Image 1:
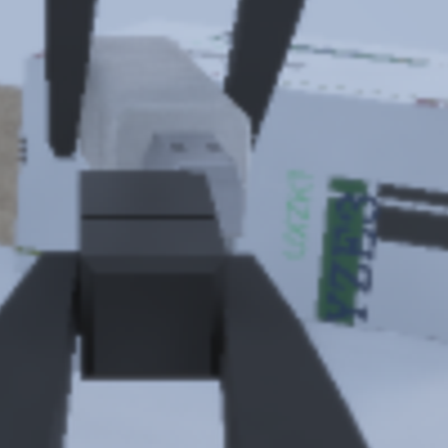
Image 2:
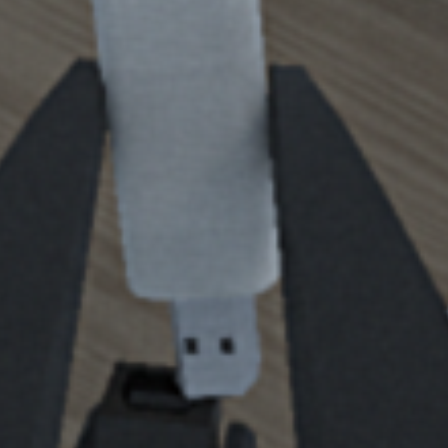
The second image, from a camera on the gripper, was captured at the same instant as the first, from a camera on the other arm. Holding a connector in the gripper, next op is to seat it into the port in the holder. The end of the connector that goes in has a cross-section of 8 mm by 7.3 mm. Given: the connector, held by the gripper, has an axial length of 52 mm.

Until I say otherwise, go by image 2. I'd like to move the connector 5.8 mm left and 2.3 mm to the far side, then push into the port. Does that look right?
No. Tilt the connector's tail end 8 deg right, pivoting on its tip. Then make that move, and slide it straight in.
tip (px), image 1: (205, 200)
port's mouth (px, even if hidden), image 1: (141, 227)
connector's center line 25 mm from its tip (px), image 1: (157, 132)
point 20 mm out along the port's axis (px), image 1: (134, 165)
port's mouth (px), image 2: (160, 392)
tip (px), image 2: (218, 379)
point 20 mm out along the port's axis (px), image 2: (165, 215)
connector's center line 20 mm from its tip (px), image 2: (198, 195)
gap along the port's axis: 3.2 mm
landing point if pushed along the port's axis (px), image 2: (217, 407)
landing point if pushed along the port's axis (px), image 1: (207, 211)
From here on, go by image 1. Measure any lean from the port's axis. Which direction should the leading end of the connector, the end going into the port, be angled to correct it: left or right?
left
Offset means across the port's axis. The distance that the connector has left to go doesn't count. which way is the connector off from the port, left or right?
right
